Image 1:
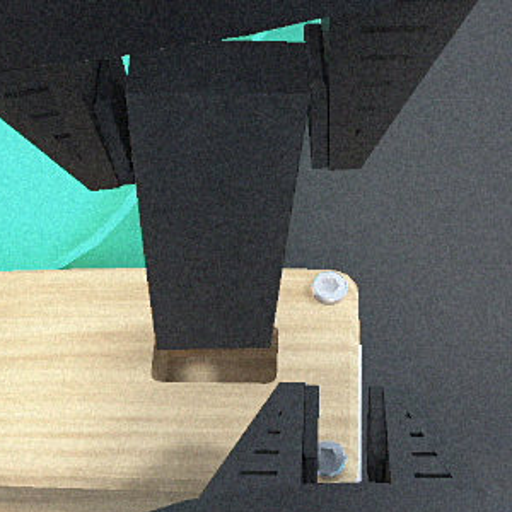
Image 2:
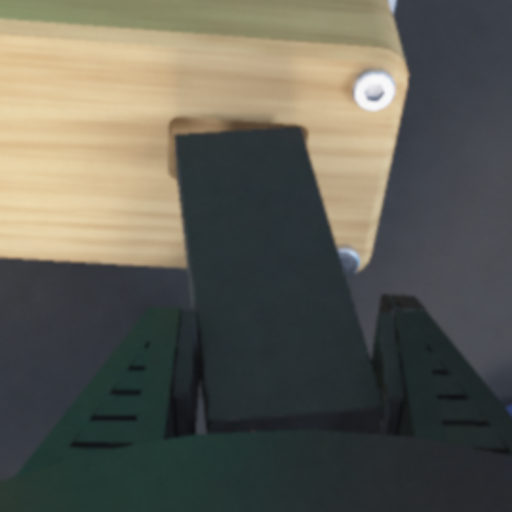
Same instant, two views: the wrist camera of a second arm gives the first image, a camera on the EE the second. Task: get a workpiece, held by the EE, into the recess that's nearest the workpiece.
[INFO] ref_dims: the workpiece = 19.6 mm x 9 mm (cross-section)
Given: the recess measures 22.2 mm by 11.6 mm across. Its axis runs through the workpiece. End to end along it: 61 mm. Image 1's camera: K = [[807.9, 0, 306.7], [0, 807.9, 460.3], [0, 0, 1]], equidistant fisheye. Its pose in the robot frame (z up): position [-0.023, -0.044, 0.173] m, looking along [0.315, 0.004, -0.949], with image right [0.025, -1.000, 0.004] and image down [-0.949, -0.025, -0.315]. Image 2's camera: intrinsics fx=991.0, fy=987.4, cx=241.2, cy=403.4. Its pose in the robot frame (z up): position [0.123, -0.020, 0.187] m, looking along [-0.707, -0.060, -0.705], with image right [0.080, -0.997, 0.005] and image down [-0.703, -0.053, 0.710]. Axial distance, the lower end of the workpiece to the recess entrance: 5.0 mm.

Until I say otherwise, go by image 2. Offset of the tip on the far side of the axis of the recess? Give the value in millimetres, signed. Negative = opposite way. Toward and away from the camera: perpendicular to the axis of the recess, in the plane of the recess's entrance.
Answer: -2.6
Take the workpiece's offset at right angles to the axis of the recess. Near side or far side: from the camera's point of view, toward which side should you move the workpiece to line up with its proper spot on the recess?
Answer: Far side
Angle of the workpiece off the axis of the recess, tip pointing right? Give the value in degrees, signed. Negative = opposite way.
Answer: -6
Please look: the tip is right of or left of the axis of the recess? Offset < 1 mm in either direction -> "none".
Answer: none
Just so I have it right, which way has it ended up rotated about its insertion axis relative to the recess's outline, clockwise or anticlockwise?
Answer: Anticlockwise
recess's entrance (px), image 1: (214, 352)
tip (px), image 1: (213, 326)
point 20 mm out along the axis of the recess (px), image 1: (202, 296)
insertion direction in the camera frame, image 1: [0.00, 0.31, 0.95]
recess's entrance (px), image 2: (236, 153)
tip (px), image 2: (238, 155)
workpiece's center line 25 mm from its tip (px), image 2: (257, 250)
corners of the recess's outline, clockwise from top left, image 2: (168, 115), (309, 125), (300, 188), (167, 179)
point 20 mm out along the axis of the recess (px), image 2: (237, 225)
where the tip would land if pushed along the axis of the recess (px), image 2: (238, 138)
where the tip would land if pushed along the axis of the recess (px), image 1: (216, 339)
